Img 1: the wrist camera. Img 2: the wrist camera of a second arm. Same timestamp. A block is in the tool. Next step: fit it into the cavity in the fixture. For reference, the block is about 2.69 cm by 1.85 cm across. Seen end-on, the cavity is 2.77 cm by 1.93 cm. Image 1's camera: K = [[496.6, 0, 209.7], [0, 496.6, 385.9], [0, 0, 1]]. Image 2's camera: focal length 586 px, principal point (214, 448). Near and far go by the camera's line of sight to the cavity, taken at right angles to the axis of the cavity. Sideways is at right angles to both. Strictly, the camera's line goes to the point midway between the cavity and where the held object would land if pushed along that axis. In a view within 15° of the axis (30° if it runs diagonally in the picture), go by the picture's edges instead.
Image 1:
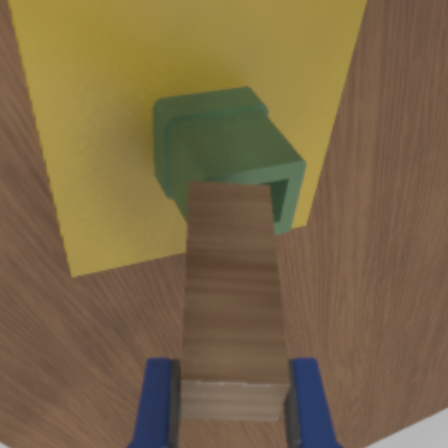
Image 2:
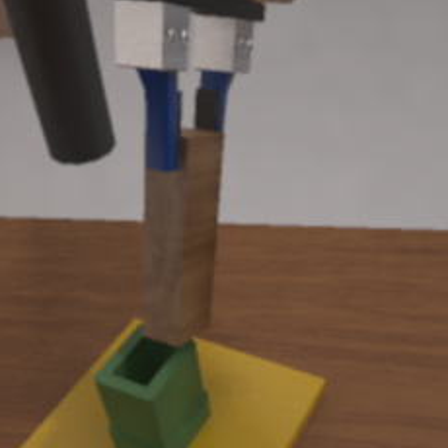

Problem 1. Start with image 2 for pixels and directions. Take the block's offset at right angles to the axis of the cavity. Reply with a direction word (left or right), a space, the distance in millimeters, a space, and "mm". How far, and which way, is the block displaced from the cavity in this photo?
right 16.6 mm
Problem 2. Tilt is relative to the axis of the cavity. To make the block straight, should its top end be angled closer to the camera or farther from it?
It should be angled closer to the camera.
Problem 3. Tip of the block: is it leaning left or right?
Left.
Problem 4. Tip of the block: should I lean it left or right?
Right.
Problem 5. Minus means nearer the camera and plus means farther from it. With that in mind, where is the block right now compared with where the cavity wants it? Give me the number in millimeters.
+4.9 mm
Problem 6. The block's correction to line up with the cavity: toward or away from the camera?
Toward
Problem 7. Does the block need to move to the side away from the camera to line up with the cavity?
No
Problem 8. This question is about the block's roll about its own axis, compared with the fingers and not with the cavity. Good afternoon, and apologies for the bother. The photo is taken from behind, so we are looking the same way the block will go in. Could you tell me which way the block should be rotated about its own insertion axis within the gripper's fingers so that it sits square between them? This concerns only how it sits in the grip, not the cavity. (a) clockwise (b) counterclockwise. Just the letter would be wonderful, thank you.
b
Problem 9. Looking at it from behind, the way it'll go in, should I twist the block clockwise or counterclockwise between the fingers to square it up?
counterclockwise
